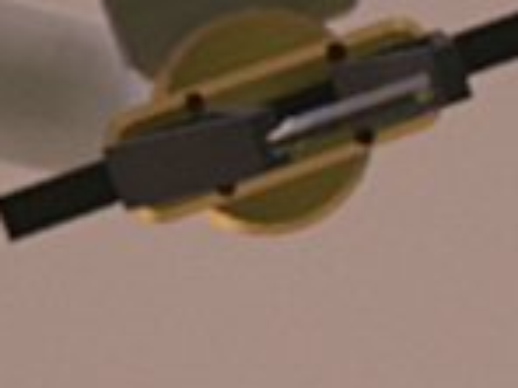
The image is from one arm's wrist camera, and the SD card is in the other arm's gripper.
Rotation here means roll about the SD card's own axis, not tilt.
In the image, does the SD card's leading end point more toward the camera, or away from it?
Toward
